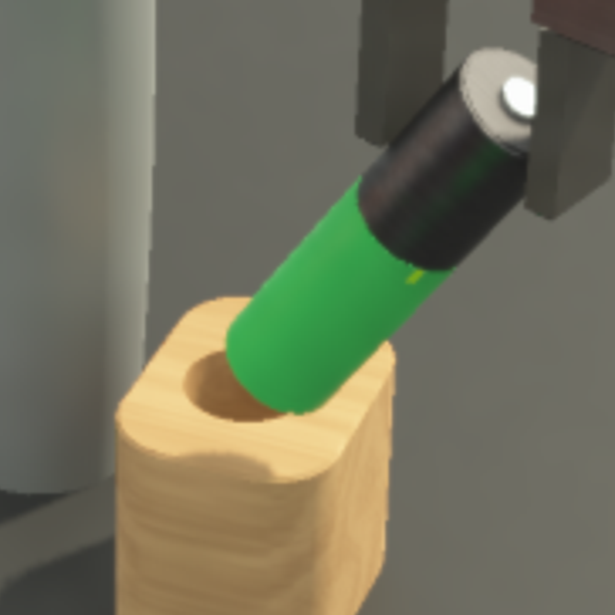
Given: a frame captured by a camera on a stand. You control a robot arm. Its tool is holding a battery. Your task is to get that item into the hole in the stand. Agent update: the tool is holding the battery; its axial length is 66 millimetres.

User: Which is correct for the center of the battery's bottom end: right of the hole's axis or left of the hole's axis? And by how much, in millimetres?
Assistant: Right, 4.7 mm
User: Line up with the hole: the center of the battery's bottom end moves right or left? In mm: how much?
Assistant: Left, 4.7 mm
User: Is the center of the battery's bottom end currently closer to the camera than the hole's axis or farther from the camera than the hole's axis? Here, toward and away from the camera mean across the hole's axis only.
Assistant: Closer
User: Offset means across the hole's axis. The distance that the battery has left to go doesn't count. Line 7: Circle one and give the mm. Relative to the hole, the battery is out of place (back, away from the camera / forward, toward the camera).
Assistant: Forward, toward the camera, 16.9 mm
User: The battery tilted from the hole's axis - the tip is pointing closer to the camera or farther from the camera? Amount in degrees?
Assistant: Farther, 17°
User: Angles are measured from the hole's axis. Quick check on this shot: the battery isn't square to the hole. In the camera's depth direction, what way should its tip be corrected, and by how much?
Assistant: Toward the camera, 17°
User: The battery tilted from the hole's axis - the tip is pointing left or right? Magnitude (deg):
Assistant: Left, 28°
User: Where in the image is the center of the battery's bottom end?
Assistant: [279, 362]
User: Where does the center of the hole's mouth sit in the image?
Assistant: [246, 384]
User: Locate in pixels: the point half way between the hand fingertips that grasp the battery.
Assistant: [481, 164]
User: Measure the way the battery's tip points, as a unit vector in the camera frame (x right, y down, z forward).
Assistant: [-0.52, 0.50, 0.69]
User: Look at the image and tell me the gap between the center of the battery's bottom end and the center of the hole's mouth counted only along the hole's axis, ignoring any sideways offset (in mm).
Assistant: 16.2 mm
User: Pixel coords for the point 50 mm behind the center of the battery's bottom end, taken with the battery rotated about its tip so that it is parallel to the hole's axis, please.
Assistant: [287, 63]
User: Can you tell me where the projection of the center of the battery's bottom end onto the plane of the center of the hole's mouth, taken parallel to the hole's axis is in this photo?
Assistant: [276, 451]
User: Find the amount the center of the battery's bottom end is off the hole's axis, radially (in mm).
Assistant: 17.5 mm
